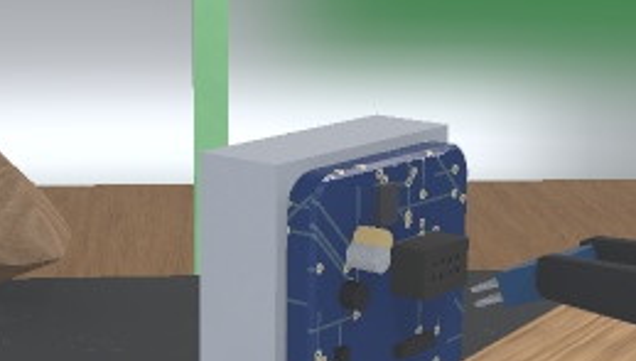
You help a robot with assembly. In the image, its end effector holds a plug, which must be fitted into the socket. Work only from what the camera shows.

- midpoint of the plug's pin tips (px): x=485, y=292
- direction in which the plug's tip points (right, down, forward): [-0.76, 0.26, 0.59]
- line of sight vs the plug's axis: 59°
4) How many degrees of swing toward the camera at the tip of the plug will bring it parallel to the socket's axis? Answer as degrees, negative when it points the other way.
4
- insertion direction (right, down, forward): [-0.78, -0.14, 0.60]
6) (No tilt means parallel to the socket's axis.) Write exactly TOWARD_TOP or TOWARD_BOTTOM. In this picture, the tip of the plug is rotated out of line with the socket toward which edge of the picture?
TOWARD_BOTTOM
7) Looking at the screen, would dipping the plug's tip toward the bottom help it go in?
No
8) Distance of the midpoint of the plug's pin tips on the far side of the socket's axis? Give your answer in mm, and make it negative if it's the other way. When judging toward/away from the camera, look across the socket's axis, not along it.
1.0
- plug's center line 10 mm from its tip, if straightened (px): x=534, y=303
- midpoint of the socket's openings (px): x=446, y=268
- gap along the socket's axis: 8.1 mm
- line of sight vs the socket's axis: 58°
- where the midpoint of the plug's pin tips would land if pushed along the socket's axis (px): x=446, y=284
